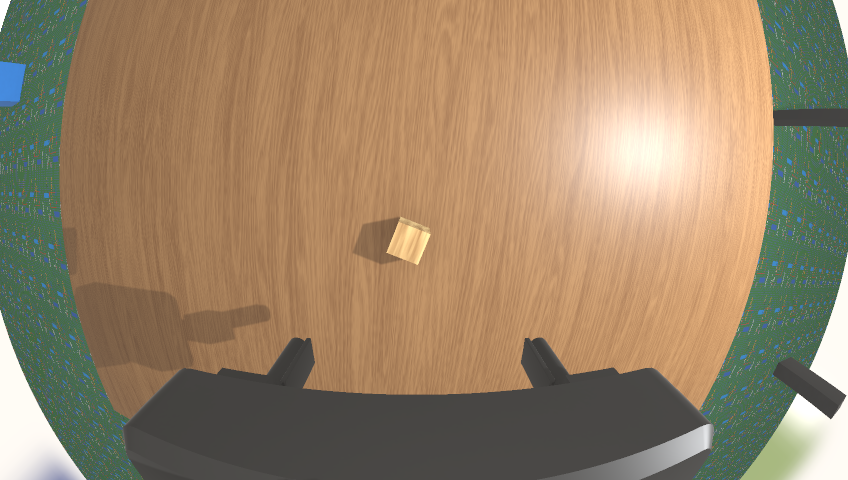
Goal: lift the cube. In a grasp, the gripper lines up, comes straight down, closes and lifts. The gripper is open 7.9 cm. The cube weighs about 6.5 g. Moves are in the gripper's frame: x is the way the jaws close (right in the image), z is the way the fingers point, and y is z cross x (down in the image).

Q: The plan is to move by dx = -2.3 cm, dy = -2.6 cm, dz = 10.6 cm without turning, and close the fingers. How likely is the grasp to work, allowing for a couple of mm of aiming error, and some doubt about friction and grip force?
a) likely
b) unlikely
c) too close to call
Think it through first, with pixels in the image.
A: Open fingertips: (325, 229) and (442, 229)
Their height above the table: 1.7 cm
Way in: clear.
The fingers overlap it by 0.5 cm from their tips.
Width at the pads: 2.1 cm
Once gripped, the pads press on it head-on.
Weight: about 6.5 g
Center of mass: (408, 239), 0.8 cm horizontally from the middle of where it's gripped
The pads can hold that.
Answer: a
